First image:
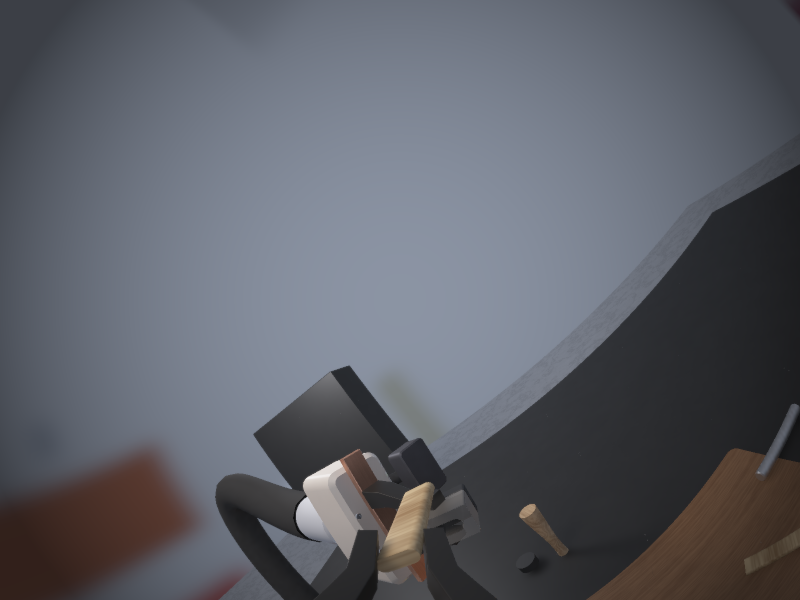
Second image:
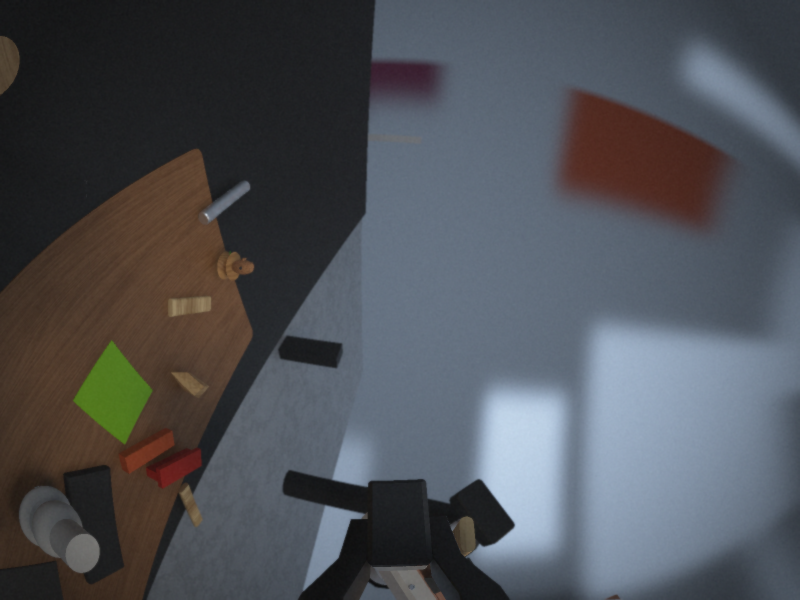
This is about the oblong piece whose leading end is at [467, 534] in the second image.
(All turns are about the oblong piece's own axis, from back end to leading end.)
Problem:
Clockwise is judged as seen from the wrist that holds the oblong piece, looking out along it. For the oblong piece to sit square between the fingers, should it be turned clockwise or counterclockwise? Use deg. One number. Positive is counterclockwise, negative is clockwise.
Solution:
-30

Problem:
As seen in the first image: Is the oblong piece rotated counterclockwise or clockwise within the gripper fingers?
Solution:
counterclockwise

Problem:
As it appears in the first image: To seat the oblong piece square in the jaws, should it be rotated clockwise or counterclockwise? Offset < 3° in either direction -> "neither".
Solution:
clockwise

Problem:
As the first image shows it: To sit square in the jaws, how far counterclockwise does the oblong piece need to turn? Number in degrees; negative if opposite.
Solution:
-30

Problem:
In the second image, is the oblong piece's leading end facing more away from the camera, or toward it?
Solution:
toward
